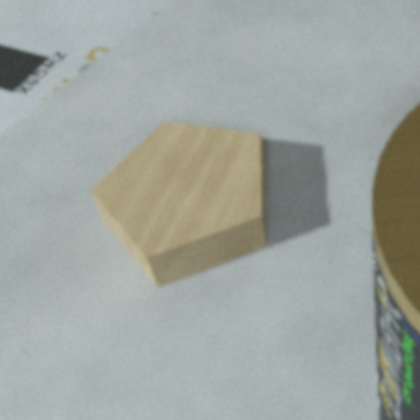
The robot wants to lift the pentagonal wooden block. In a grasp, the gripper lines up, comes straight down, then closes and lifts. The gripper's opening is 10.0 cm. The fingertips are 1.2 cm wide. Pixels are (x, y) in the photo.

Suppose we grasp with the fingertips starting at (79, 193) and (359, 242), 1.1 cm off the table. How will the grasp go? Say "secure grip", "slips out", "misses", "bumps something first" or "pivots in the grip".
secure grip
